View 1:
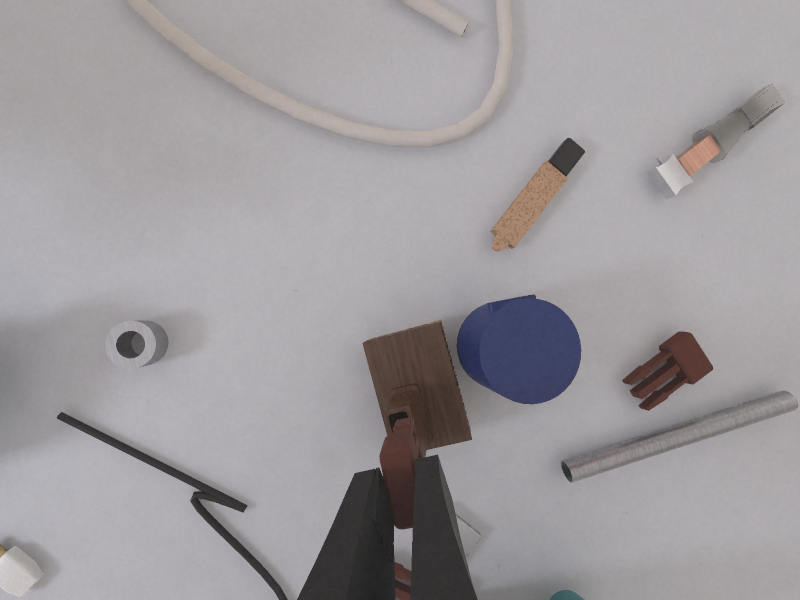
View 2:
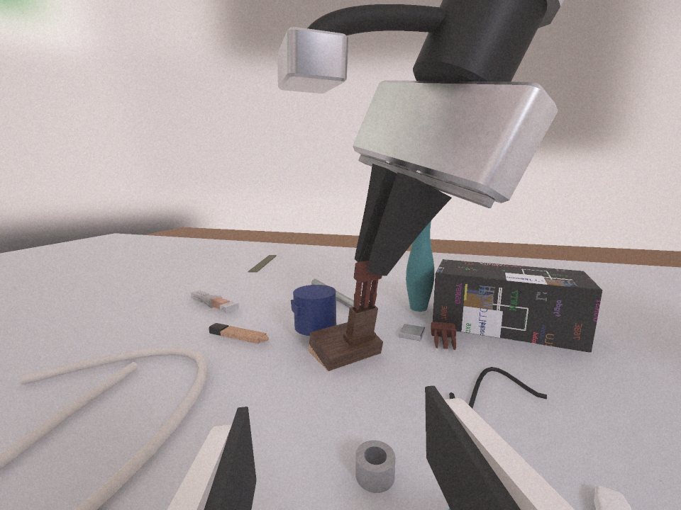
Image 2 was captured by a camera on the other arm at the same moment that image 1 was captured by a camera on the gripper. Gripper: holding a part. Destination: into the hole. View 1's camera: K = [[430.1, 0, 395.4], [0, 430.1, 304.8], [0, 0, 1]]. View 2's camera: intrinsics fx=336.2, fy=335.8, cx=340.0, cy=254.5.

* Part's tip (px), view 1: [409, 441]
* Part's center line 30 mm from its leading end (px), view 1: [404, 474]

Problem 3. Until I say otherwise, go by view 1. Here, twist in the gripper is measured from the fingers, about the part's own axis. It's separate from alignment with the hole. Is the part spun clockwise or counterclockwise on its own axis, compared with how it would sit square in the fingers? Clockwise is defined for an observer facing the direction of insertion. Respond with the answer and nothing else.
Clockwise
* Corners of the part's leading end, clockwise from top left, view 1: [396, 419], [413, 416], [422, 462], [405, 465]

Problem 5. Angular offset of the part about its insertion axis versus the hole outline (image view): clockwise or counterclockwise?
clockwise

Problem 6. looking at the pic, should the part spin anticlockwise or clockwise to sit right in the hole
anticlockwise
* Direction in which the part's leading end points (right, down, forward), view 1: [0.08, -0.02, 1.00]
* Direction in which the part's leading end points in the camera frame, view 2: [-0.09, 0.92, 0.38]
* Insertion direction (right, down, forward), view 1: [0.12, -0.03, 0.99]
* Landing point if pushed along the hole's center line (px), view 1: [409, 440]

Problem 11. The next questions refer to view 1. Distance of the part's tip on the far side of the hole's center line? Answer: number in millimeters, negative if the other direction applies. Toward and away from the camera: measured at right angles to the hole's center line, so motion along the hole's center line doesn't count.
0

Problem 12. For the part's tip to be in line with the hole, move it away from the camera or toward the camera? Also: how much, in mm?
0 mm
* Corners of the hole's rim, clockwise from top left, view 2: [351, 308], [371, 303], [376, 307], [356, 312]
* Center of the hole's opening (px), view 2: [364, 307]
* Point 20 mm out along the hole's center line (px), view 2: [367, 286]
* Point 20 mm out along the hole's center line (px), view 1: [397, 459]

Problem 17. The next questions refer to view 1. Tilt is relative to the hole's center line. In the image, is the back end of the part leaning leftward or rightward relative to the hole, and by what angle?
Rightward, 2.0°
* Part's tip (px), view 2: [364, 306]
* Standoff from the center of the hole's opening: 0 mm
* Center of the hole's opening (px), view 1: [403, 438]

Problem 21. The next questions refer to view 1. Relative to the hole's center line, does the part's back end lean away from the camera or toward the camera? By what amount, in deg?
Toward, 1.0°
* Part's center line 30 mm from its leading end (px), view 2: [368, 273]

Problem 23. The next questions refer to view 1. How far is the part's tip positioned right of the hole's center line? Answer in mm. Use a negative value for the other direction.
+2

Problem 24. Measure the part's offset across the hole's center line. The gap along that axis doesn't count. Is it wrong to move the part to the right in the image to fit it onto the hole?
Yes
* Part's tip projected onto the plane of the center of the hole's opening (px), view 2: [364, 306]

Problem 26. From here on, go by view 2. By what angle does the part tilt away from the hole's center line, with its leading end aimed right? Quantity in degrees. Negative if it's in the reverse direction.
+1.3

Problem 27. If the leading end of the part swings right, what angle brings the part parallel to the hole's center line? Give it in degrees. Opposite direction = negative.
-1.3
